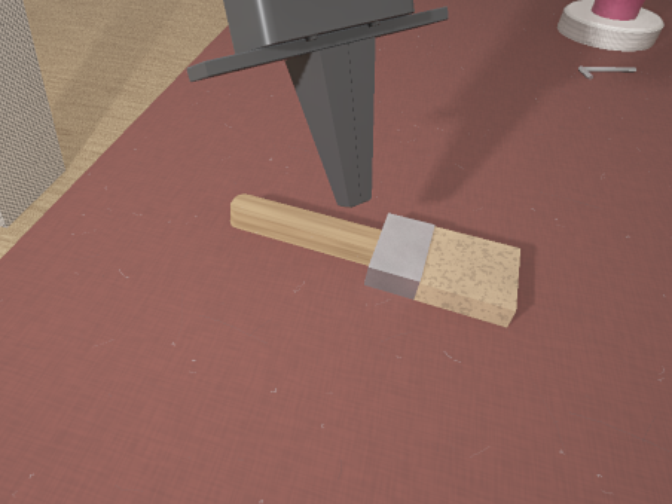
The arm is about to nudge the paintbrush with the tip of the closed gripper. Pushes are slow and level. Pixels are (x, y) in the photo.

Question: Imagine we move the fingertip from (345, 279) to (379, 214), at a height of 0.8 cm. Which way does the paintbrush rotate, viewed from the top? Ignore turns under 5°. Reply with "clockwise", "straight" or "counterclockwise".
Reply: clockwise

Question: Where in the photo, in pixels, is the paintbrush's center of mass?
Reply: (389, 251)

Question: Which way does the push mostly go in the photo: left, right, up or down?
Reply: up
